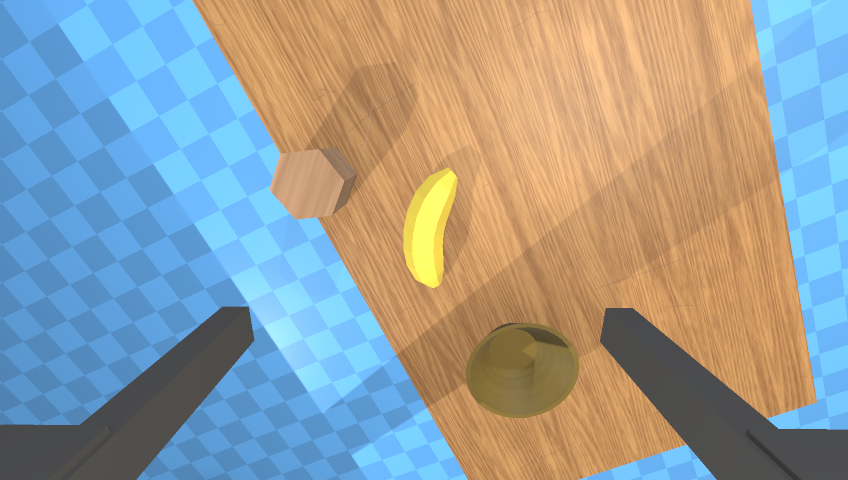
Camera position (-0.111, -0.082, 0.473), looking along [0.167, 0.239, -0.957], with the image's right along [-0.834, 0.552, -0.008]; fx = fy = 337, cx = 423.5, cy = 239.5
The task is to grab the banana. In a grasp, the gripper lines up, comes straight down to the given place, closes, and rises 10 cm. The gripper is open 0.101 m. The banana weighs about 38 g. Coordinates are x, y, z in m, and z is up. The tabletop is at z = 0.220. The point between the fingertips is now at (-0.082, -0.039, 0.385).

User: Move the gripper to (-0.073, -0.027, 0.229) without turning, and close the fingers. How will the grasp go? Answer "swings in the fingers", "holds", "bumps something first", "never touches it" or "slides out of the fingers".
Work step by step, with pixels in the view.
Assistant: Open fingertips: (358, 230) and (493, 230)
Their height above the table: 0.009 m
Way in: clear.
The fingers overlap it by 0.017 m from their tips.
Width at the pads: 0.030 m
Once gripped, the pads press on it about 5° from head-on.
Weight: about 38 g
Center of mass: (428, 231), 0.003 m horizontally from the middle of where it's gripped
The pads can hold that.
Answer: holds

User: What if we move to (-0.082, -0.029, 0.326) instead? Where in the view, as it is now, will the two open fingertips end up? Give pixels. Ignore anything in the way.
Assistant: (331, 272) and (547, 272)

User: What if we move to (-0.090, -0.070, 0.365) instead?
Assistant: (240, 207) and (550, 207)
